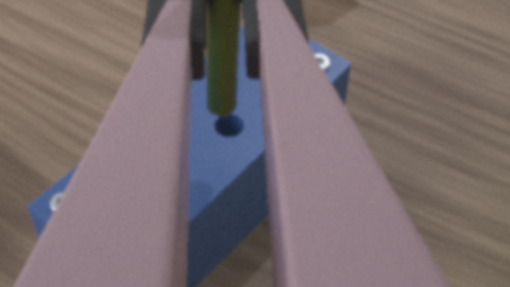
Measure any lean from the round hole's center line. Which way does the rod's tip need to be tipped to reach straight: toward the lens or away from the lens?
Toward the lens, by 2°.

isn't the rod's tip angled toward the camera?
no

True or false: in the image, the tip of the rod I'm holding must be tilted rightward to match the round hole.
True

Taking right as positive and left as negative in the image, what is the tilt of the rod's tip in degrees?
-2°

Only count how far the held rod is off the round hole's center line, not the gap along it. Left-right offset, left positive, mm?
2 mm

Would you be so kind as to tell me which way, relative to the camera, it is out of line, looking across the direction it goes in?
Toward the camera
